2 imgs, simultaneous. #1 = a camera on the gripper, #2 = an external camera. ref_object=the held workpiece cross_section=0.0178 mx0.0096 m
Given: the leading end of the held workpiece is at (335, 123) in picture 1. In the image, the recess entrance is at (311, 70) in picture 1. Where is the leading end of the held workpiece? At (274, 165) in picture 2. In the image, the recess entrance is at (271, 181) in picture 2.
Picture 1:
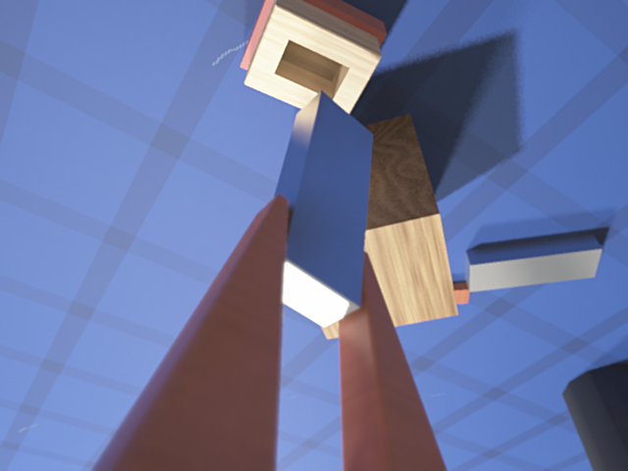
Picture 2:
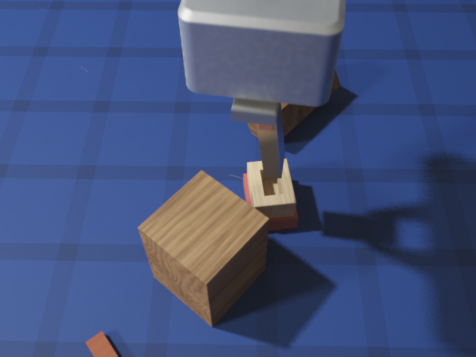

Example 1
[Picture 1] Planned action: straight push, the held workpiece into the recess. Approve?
No. Tilt the held workpiece's rear end 7.3° to the right and 3.5° toward the viewer, pivoting on its tip. Roll it 15.7° anticlockwise, as seen from its rear end. Move the held workpiece 5.9 mm to the left and 3.4 mm toward the viewer. Then slide it straight in.

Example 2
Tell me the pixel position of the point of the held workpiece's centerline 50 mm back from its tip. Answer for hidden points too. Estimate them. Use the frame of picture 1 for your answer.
(309, 272)

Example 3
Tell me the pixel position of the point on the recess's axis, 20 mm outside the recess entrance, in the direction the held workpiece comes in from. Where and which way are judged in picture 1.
(311, 103)

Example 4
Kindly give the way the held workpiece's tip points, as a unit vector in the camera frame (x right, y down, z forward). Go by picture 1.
[0.12, -0.71, 0.70]

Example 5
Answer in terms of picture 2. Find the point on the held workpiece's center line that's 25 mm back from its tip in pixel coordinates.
(271, 134)

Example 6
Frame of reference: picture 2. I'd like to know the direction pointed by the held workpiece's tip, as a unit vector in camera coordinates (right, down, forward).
[0.13, 0.63, 0.77]

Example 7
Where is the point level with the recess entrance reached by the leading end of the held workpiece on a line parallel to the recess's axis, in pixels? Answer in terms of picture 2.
(272, 191)

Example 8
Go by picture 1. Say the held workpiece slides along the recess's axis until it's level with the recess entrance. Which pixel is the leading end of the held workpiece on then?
(332, 81)
